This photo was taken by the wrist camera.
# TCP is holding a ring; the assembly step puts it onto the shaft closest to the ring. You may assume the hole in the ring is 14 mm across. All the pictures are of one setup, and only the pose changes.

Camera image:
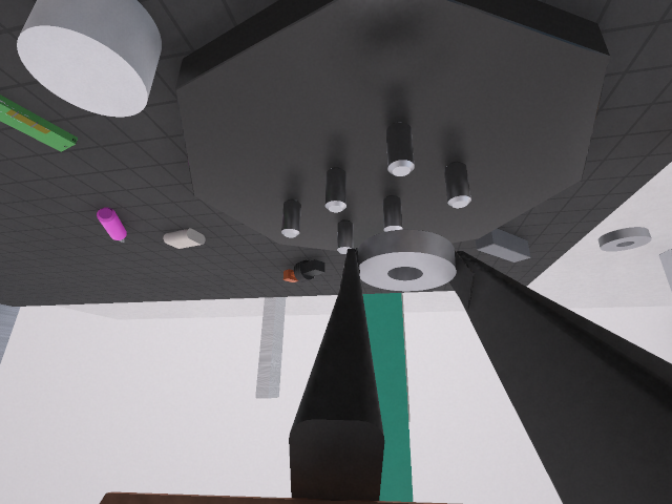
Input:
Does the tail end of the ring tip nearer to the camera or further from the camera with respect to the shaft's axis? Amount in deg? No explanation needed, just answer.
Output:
6° nearer
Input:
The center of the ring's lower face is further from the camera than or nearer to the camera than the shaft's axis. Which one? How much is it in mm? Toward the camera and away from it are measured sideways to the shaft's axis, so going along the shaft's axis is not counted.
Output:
5.6 mm nearer

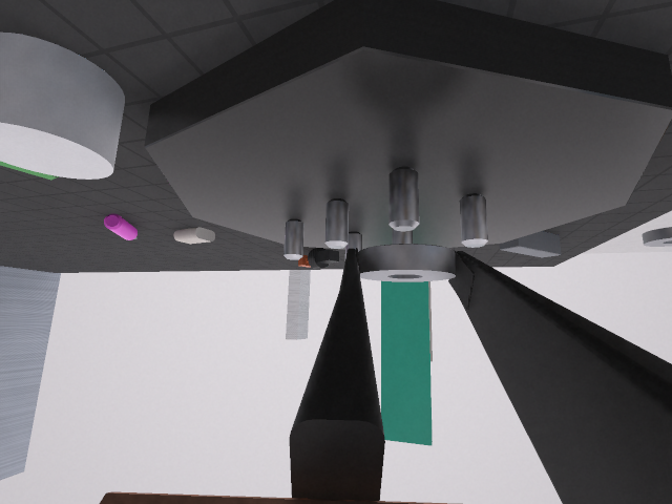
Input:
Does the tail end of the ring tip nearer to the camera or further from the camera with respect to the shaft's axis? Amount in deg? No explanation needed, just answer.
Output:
0°
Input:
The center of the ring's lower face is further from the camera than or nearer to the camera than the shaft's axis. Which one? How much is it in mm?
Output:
0.3 mm further

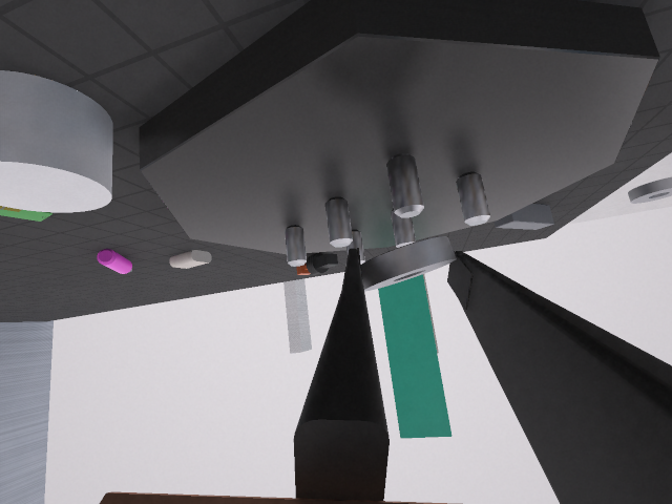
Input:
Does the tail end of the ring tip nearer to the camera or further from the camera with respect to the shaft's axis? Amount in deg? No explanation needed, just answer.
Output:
3° further

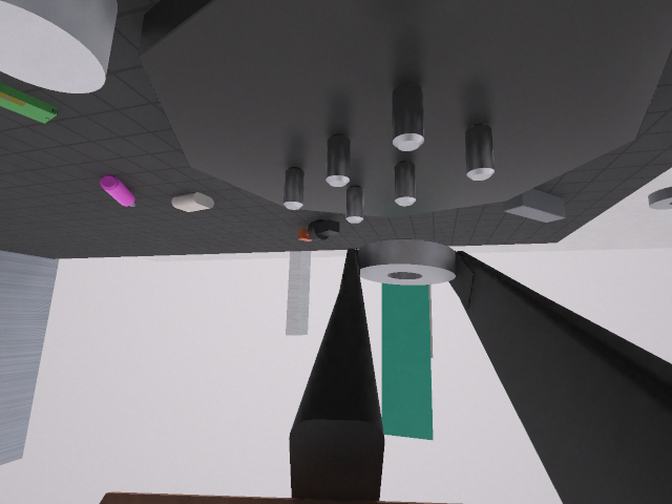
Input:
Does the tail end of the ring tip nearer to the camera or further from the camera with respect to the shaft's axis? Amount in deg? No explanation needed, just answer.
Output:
5° nearer
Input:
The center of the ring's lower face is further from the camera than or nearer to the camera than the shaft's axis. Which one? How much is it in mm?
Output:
12.0 mm further

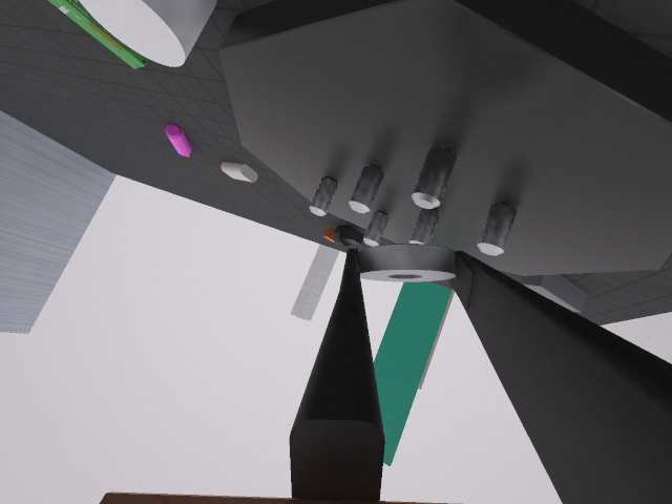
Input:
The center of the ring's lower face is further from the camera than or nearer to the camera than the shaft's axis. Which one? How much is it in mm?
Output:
0.0 mm

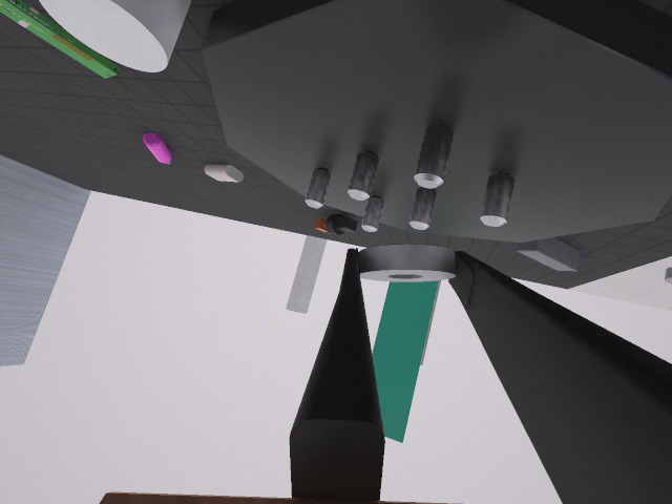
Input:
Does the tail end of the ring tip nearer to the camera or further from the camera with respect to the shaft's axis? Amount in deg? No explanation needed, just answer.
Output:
0°

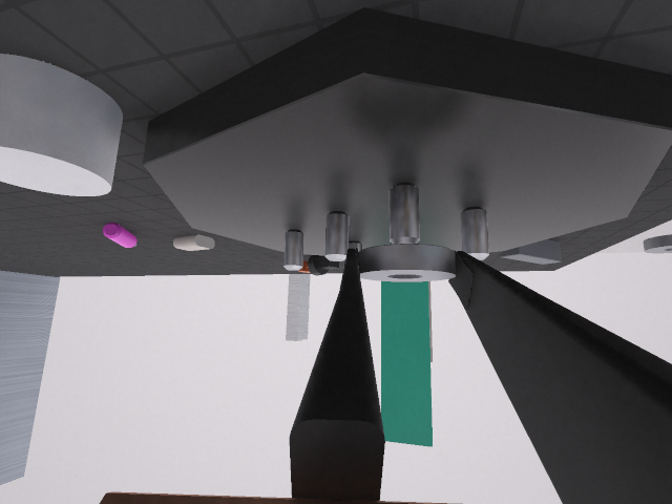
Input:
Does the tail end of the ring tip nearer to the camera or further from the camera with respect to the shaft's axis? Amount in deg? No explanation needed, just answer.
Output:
0°
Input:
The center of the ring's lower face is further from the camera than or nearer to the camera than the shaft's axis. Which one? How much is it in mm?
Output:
0.0 mm

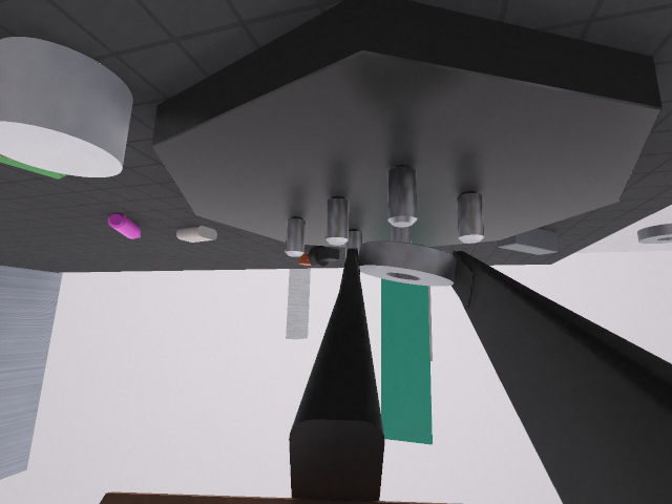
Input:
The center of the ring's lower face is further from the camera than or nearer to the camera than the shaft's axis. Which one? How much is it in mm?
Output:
4.1 mm nearer
